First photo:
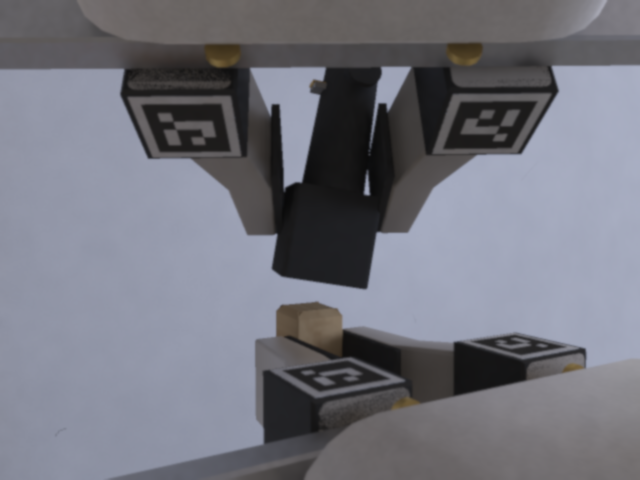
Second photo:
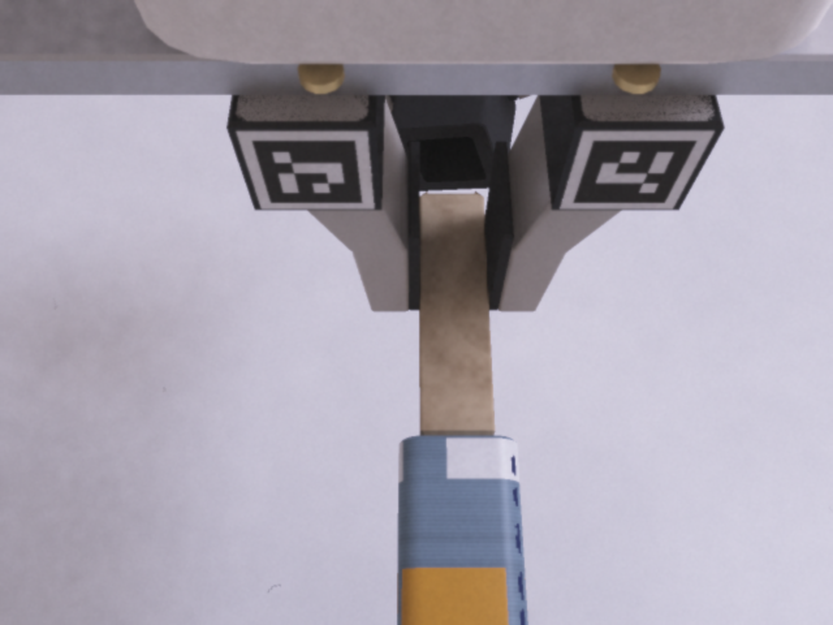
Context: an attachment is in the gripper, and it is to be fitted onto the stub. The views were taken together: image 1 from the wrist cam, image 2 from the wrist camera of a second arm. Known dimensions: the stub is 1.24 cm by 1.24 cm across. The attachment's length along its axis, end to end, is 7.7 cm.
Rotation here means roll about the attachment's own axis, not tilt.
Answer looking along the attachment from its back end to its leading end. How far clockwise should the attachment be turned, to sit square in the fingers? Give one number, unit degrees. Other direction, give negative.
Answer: +9
